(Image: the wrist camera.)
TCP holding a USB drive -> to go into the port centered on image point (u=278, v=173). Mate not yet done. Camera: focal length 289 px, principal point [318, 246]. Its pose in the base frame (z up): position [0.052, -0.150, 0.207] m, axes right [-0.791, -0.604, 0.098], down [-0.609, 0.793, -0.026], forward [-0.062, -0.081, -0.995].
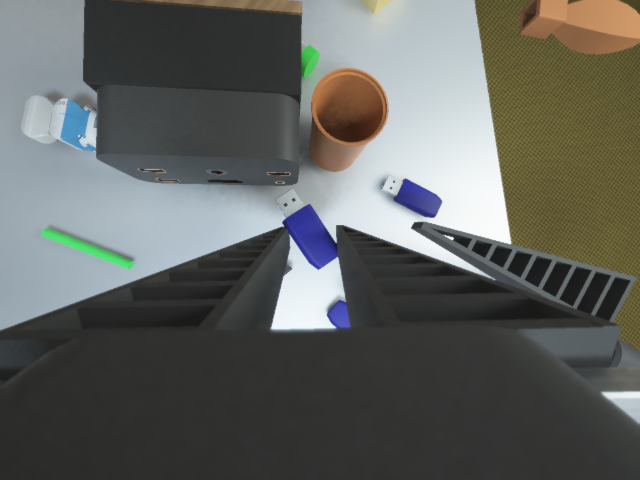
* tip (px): [283, 194]
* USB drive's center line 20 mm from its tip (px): [303, 224]
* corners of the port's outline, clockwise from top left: [267, 172], [289, 172], [289, 175], [268, 174]
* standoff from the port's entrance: 0.015 m
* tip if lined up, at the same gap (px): [278, 199]
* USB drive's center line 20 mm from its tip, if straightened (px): [283, 230]
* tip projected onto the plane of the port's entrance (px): [283, 167]
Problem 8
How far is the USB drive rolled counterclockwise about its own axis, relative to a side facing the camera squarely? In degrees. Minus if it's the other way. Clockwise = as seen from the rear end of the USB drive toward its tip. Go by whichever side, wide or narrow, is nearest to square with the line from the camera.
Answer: -11.9
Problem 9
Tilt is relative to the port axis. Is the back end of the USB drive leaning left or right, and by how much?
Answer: Right, 33.8°
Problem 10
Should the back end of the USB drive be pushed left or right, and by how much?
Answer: Left, 33.8°
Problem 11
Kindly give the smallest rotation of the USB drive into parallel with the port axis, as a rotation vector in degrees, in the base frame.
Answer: [0, 0, -34]
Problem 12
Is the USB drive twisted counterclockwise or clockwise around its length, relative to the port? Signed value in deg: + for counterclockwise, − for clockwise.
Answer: -6.5
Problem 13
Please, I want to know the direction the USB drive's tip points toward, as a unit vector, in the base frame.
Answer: [0.95, -0.32, 0.01]
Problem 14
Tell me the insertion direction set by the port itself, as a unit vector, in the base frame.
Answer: [0.61, -0.79, 0.00]
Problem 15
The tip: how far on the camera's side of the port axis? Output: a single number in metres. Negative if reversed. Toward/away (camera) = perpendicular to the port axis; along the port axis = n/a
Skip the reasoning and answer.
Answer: +0.013
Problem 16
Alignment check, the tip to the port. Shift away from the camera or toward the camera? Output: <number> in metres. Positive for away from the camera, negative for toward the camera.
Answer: +0.013
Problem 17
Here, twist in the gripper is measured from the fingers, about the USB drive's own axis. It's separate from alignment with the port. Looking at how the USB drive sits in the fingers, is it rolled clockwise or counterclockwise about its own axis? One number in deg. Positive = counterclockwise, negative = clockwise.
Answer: -13.6
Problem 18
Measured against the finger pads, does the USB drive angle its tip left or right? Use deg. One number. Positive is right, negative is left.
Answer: -32.5
